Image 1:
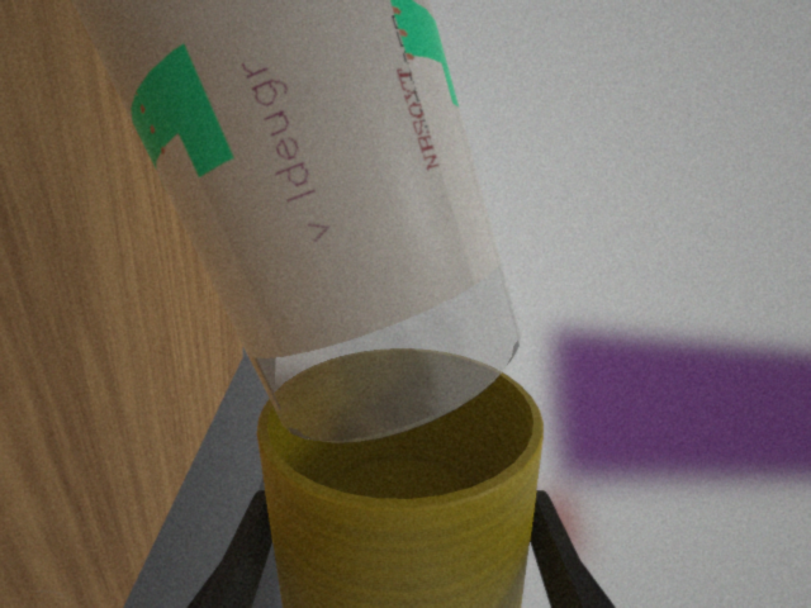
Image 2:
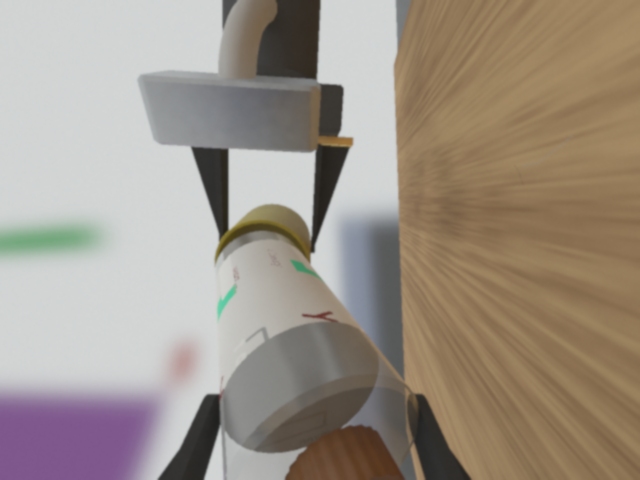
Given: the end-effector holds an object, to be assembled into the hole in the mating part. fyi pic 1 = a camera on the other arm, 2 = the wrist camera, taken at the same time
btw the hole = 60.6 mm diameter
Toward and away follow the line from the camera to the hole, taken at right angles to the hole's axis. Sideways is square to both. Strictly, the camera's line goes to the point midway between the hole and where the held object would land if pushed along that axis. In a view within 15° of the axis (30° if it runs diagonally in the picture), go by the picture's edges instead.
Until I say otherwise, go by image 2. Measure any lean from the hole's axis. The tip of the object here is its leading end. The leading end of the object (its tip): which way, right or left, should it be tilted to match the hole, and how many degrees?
Right, 18.2°
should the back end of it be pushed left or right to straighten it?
left
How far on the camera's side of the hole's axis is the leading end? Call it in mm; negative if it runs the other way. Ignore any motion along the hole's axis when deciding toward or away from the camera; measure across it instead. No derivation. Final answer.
0.2
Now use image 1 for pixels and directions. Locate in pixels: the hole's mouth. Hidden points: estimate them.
(400, 399)
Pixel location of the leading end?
(400, 367)
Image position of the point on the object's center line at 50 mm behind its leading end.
(317, 147)
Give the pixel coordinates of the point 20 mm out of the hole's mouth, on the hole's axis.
(399, 320)
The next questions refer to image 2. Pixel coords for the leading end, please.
(260, 271)
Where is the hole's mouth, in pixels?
(262, 266)
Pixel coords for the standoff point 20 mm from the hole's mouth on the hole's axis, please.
(257, 279)
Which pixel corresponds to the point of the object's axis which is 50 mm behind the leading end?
(277, 315)
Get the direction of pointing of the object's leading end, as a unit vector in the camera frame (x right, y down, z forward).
[-0.34, -0.35, 0.87]
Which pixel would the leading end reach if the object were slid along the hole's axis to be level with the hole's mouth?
(262, 266)
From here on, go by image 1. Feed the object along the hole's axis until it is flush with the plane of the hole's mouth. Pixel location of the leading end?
(400, 399)
